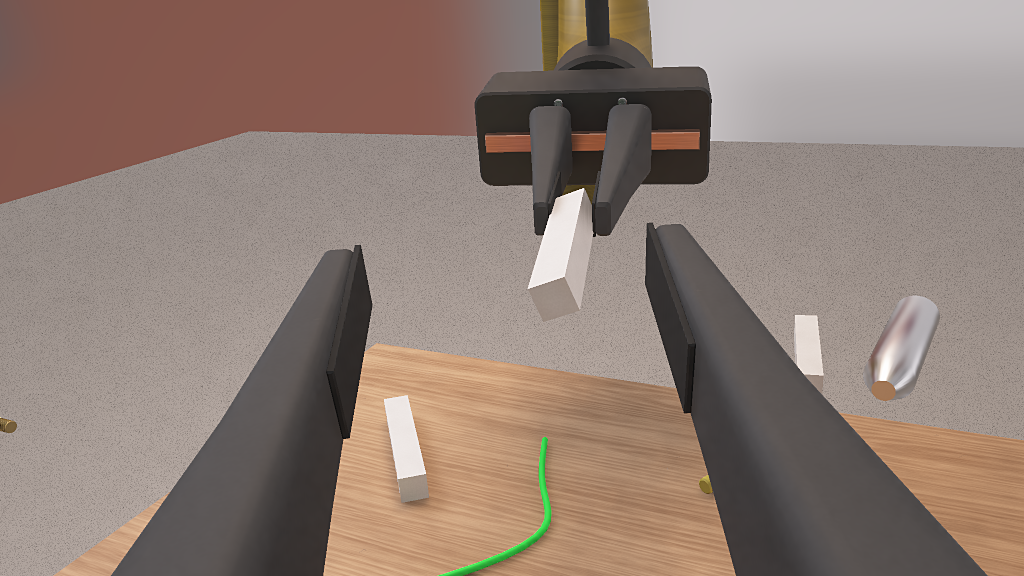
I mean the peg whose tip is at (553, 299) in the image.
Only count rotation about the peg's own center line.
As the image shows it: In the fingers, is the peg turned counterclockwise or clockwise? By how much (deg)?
21 degrees counterclockwise
